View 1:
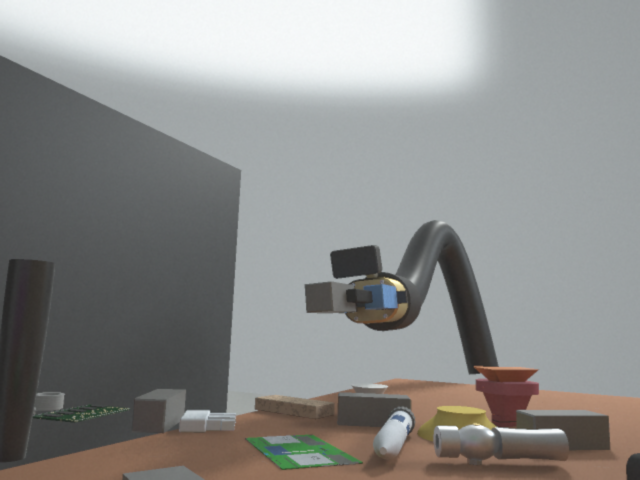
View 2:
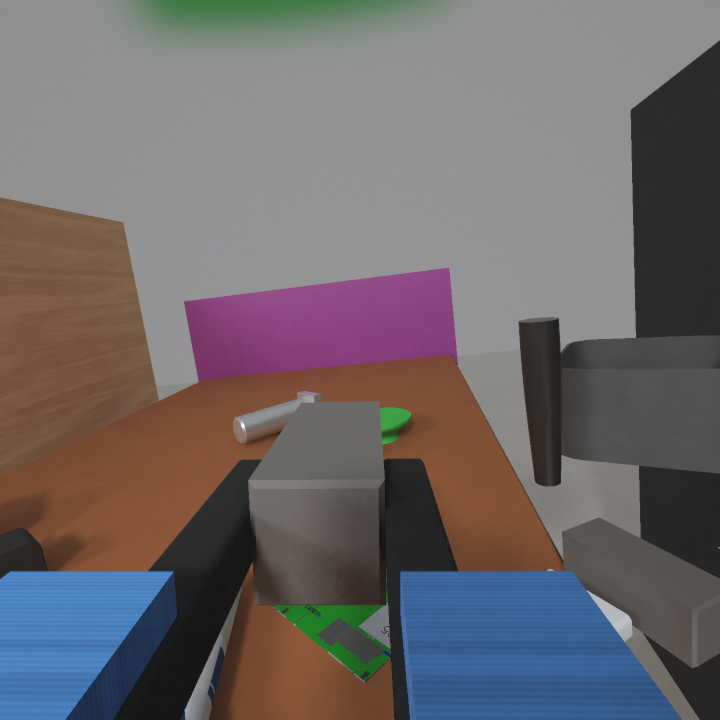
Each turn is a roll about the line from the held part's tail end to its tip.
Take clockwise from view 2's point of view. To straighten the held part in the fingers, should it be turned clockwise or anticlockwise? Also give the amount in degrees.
0°
